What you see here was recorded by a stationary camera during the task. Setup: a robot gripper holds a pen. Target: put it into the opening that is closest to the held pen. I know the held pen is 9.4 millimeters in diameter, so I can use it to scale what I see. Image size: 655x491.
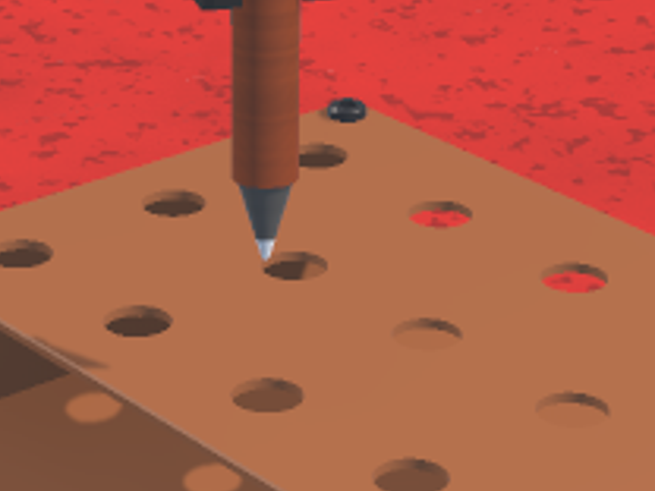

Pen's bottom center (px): (265, 258)
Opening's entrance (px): (267, 395)
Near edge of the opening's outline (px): (267, 412)
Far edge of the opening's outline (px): (267, 378)
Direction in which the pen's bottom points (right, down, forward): [0.01, 0.94, 0.34]
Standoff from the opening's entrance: 21.0 mm
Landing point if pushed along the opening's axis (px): (265, 391)
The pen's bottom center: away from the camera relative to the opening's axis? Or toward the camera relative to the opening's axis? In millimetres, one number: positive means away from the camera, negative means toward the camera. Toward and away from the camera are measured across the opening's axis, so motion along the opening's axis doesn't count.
1.3
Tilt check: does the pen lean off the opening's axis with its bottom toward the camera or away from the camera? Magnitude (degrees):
Toward, 5 degrees
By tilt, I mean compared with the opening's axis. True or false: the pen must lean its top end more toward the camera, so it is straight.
True
